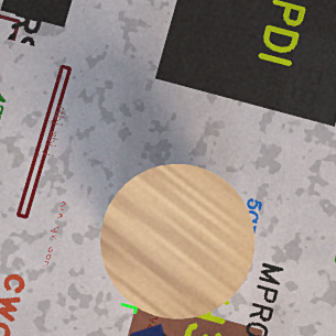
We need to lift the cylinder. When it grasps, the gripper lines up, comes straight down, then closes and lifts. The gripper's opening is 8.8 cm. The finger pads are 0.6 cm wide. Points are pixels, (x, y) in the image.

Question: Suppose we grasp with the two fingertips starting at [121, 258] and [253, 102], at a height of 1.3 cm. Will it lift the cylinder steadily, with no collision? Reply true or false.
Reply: false
